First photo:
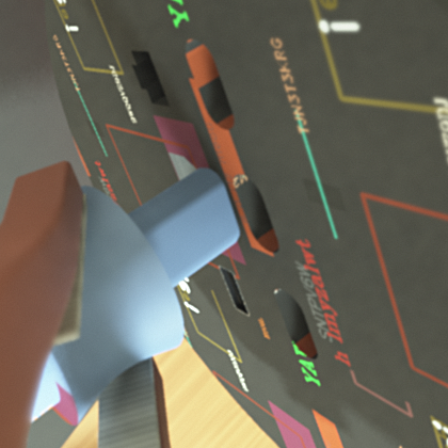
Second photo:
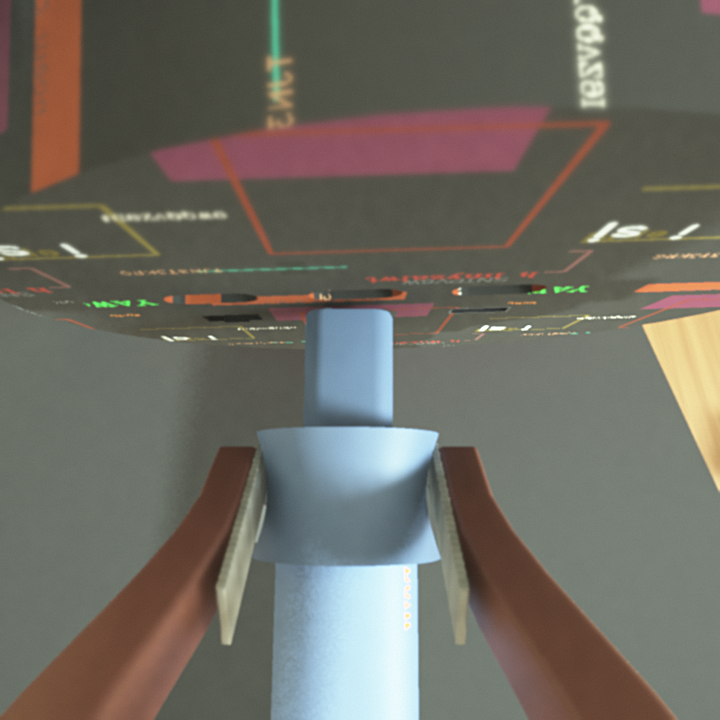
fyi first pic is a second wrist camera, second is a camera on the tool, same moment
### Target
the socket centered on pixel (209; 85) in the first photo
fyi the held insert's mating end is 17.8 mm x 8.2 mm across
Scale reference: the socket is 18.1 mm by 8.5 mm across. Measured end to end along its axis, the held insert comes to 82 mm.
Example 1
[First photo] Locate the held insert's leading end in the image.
[219, 204]
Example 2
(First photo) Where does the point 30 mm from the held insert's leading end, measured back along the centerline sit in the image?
[102, 284]
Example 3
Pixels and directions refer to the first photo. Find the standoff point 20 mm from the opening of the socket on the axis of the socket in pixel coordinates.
[119, 139]
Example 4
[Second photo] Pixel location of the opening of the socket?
[211, 299]
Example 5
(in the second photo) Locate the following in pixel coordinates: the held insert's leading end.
[349, 313]
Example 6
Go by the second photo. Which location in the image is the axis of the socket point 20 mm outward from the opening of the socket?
[212, 402]
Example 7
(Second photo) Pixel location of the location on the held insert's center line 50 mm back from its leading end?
[346, 567]
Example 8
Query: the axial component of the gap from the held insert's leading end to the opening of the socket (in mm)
2.2 mm
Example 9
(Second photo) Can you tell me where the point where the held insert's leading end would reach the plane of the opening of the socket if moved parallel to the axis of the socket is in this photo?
[348, 303]
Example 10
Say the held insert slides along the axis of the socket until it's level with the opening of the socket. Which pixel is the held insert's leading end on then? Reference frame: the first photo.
[227, 198]
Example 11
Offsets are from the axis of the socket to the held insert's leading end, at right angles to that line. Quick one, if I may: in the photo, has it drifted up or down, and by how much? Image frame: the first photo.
Down, 19.9 mm
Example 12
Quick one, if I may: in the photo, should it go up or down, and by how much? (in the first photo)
Up, 19.9 mm
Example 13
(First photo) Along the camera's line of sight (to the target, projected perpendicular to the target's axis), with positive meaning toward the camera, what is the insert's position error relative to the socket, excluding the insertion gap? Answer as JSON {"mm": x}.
{"mm": -19.2}
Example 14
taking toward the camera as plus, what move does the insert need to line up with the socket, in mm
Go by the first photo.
+19.2 mm
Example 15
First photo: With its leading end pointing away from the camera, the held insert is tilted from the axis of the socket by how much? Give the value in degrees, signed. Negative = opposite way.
5.3
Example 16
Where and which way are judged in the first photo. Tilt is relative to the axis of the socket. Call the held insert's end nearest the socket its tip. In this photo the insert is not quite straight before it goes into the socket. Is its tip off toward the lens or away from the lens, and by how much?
Away from the lens, 5.3°
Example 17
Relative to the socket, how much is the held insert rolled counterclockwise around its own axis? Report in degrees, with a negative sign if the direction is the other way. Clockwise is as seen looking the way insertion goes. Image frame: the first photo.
0.0
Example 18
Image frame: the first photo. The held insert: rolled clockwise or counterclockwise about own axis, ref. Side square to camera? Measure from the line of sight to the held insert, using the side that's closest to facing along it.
Clockwise
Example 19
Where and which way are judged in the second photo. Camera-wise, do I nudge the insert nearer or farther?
nearer
